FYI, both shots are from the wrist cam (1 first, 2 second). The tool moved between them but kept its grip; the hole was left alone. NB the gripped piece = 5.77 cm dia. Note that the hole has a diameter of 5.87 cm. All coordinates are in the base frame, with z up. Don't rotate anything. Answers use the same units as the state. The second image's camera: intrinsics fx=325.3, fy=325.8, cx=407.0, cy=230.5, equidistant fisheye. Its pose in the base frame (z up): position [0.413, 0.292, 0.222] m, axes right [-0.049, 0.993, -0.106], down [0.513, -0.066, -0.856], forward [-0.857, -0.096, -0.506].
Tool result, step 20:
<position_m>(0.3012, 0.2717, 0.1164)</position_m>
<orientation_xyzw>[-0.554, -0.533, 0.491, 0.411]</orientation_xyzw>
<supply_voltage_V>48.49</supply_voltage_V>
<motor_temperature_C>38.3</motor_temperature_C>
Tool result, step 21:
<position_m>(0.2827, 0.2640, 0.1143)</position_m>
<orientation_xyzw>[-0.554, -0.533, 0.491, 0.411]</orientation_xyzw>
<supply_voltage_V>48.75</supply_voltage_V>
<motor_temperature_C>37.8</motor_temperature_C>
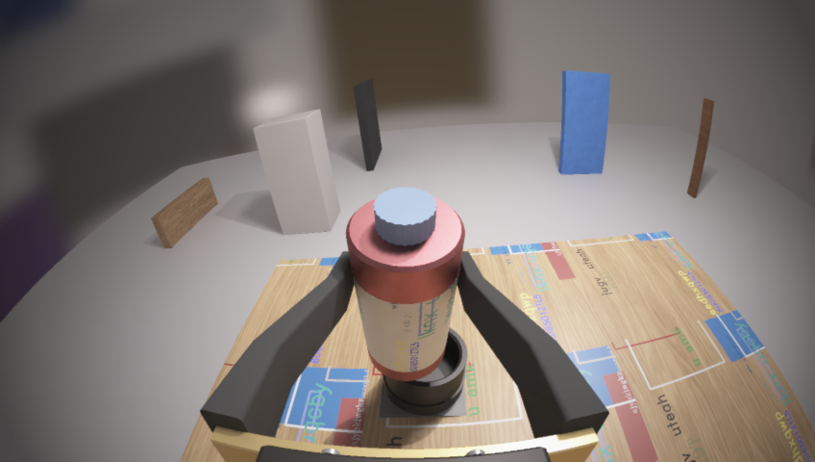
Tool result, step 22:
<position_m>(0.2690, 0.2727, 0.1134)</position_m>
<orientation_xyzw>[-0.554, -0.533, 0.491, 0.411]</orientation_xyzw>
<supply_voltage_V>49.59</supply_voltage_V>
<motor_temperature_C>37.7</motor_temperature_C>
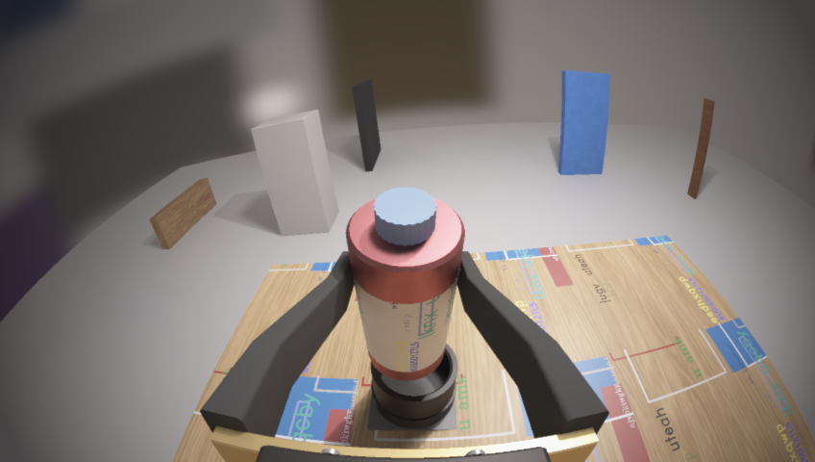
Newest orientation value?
[-0.554, -0.533, 0.491, 0.411]
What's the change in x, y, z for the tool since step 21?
(-0.0137, 0.0087, -0.0009)
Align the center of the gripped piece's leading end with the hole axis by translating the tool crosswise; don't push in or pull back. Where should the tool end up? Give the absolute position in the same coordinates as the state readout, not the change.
(0.2676, 0.2790, 0.1128)
